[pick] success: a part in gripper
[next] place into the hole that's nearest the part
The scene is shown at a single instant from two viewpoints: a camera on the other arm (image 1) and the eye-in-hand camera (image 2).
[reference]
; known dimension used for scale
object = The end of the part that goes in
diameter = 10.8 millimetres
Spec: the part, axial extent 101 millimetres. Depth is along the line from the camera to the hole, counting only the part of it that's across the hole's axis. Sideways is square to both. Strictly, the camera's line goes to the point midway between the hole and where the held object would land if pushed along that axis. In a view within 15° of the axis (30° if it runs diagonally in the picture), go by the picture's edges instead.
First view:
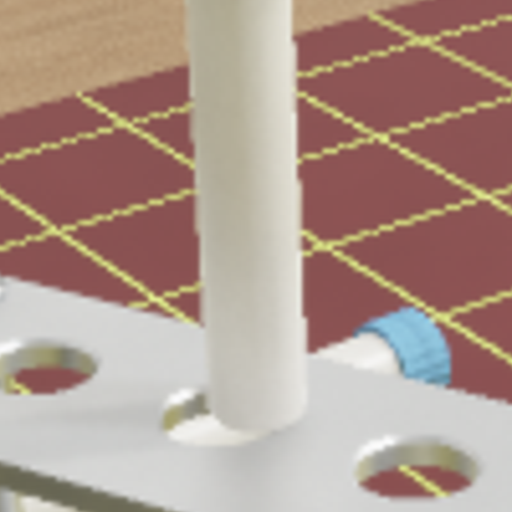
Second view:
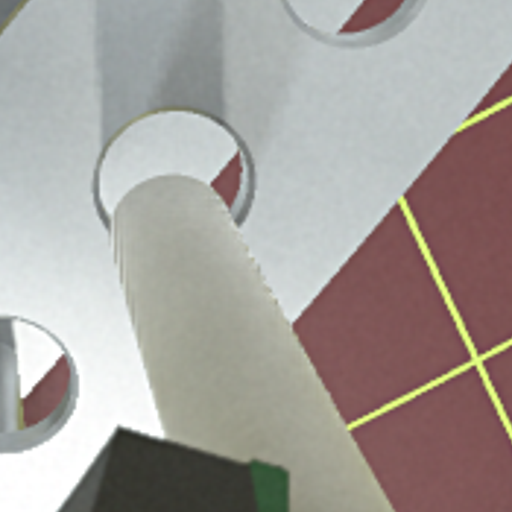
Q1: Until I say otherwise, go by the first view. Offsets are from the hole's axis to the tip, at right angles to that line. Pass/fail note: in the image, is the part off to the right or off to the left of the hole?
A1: Off to the right
